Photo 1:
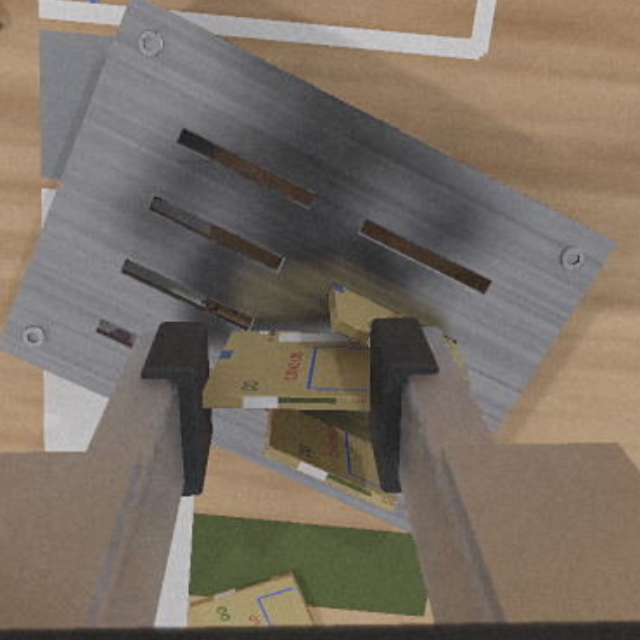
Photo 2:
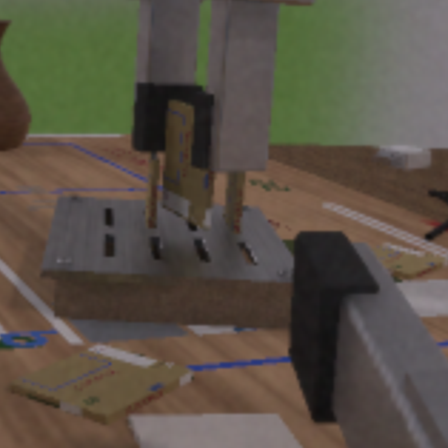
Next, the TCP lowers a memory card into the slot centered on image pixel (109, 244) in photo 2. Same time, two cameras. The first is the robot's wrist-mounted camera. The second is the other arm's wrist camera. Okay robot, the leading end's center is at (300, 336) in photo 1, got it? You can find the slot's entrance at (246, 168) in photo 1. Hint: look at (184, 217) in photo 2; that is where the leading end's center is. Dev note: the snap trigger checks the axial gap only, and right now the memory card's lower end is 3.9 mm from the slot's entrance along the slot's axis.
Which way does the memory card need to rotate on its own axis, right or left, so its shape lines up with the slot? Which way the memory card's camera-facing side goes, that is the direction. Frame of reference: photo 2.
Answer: Left
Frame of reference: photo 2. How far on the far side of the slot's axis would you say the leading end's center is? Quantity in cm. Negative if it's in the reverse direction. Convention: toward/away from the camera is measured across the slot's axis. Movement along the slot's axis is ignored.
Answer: 2.2
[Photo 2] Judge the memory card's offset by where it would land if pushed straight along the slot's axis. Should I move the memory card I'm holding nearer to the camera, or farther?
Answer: I should move it nearer.
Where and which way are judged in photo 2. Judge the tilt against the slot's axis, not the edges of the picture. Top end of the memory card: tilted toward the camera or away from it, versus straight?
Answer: Toward
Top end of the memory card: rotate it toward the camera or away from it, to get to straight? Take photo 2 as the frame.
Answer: Away
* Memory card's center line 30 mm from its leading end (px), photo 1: (286, 397)
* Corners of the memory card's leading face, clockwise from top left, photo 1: (232, 330), (370, 331), (369, 343), (232, 341)
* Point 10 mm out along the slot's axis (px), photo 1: (242, 178)
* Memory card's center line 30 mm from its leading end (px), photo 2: (192, 114)
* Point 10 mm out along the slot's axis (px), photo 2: (111, 207)
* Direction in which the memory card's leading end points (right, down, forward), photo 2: [-0.05, 0.92, 0.38]
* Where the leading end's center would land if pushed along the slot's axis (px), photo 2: (183, 231)
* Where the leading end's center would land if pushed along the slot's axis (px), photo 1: (300, 329)
